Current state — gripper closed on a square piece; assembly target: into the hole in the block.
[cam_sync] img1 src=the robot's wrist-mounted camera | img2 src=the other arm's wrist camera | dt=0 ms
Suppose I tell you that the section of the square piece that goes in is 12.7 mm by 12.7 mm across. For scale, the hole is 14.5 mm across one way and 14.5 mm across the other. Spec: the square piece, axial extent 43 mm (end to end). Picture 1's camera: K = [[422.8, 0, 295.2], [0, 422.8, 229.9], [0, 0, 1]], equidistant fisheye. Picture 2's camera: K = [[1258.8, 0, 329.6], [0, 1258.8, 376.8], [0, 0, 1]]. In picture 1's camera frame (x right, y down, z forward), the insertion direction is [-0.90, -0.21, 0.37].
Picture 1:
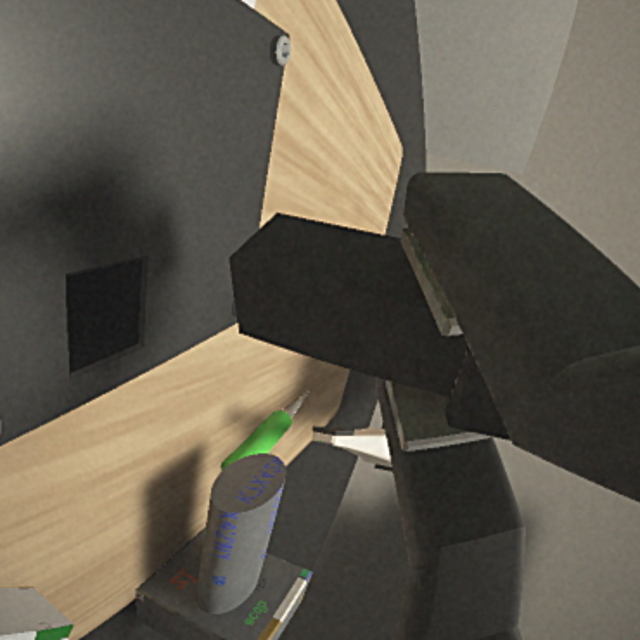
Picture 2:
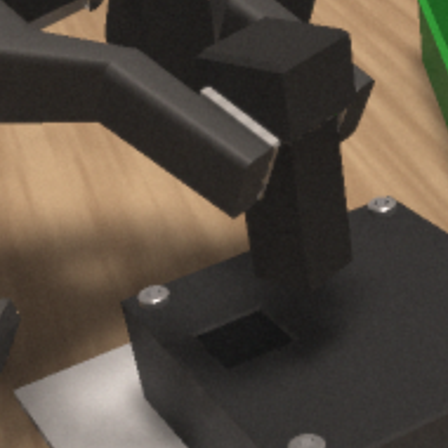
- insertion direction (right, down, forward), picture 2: [0.12, 0.81, 0.58]
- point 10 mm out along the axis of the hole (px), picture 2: x=235, y=292
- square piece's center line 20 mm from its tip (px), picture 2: x=290, y=167
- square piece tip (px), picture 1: x=258, y=272
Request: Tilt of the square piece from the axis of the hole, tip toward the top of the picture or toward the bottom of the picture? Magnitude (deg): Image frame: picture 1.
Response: 1 degree down
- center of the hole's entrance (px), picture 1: x=109, y=315
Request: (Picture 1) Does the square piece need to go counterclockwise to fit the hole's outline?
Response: No
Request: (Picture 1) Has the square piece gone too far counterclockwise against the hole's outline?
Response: Yes
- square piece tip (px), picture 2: x=303, y=268
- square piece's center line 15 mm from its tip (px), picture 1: x=360, y=299
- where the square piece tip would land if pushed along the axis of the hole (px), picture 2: x=315, y=345
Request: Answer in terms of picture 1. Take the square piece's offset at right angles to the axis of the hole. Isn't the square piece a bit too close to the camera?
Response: No
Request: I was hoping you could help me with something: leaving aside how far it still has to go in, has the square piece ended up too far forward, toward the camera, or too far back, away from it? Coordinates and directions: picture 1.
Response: back
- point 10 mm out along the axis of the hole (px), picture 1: x=160, y=340
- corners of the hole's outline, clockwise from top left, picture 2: x=194, y=334, x=259, y=307, x=294, y=338, x=227, y=367
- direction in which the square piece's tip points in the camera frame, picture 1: [-0.91, -0.20, 0.37]
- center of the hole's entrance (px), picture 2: x=244, y=336
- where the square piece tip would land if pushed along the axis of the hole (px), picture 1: x=166, y=244
